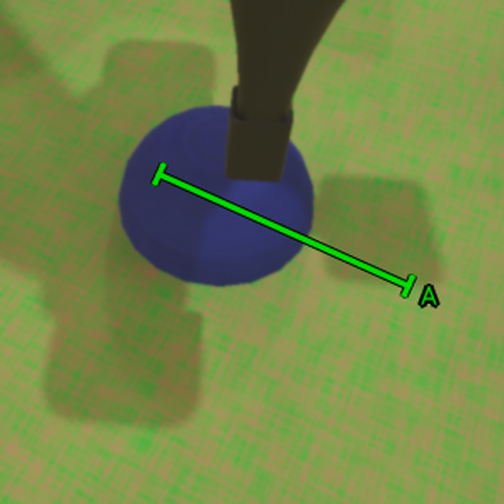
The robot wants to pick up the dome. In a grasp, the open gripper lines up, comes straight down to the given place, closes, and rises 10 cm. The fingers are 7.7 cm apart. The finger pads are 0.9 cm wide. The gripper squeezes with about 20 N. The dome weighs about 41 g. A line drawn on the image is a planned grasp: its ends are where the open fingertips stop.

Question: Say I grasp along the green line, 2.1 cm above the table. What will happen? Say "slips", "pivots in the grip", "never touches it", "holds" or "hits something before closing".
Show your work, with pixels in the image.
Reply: Open fingertips: (159, 174) and (408, 286)
Way in: a finger hits the dome at (164, 152).
Answer: hits something before closing
